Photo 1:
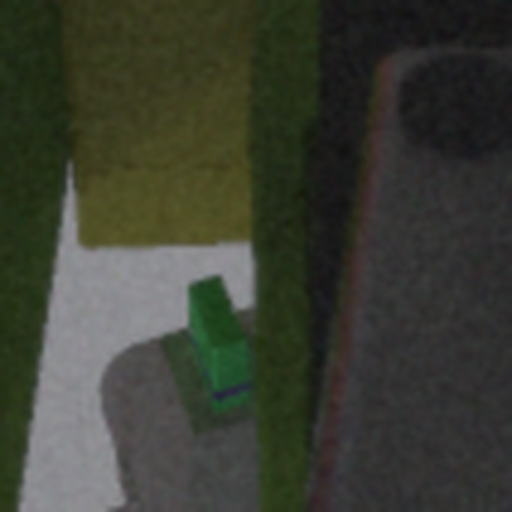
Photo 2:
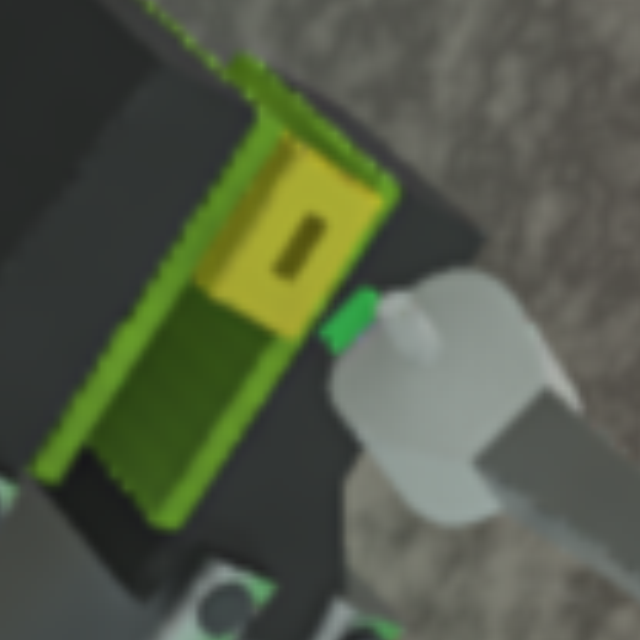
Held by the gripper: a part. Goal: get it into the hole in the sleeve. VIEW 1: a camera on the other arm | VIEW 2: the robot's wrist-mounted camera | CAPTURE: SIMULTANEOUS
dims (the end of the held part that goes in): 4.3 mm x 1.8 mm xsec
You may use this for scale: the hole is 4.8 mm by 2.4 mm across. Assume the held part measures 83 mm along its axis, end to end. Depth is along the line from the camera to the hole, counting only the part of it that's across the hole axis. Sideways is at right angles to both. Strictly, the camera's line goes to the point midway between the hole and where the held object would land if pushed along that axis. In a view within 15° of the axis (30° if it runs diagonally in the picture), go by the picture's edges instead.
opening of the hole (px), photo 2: (299, 247)
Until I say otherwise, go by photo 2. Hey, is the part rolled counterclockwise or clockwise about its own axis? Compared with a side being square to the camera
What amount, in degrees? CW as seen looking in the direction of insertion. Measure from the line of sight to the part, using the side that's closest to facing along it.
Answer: Unclear from this view: probably between 37° clockwise and 6° clockwise. I'd look again from closer, or from another side.
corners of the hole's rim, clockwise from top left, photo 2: (307, 210), (330, 224), (292, 284), (269, 271)
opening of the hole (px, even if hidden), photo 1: (178, 152)
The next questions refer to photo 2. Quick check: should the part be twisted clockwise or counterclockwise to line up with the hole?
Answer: counterclockwise
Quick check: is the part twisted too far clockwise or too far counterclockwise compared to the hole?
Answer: clockwise
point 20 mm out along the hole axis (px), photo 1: (191, 423)
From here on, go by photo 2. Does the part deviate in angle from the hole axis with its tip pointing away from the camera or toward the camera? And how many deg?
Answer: 0°
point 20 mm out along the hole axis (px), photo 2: (472, 374)
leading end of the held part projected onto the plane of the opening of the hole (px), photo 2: (271, 259)
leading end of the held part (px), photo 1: (216, 311)
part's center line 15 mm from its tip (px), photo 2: (482, 417)
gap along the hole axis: 9.3 mm
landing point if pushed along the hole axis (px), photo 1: (211, 179)
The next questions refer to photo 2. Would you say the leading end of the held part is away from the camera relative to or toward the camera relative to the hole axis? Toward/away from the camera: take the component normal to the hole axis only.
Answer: toward
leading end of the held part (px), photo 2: (347, 316)
